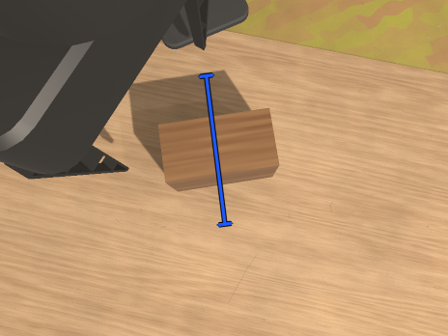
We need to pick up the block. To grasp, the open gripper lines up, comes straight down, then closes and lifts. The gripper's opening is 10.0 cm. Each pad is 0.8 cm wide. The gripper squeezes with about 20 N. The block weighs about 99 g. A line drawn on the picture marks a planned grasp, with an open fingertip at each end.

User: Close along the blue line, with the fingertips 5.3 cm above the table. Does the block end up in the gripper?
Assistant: Yes.
